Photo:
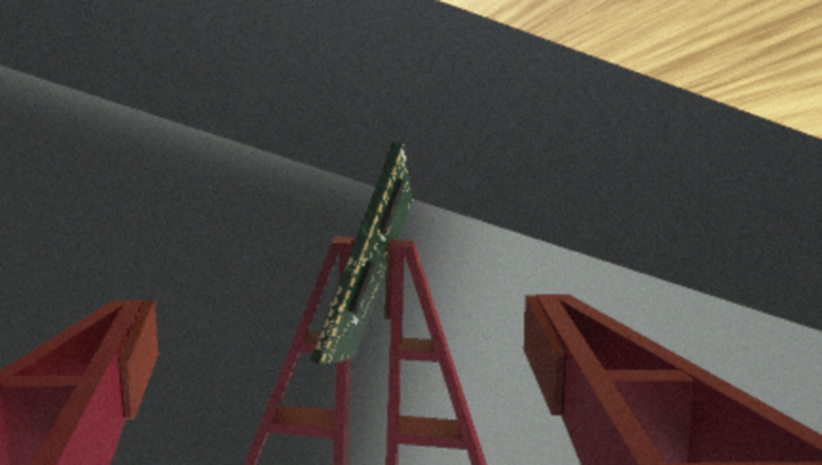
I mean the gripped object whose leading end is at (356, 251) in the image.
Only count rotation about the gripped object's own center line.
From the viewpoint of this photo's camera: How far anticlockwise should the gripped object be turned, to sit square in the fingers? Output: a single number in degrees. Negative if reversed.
18

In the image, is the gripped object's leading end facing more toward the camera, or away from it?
Toward

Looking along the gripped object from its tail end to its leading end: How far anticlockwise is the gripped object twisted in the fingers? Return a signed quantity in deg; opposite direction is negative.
18

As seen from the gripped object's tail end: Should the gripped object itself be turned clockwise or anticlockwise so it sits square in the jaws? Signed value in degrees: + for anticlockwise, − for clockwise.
-18

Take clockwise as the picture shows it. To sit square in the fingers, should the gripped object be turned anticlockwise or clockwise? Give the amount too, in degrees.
18° anticlockwise
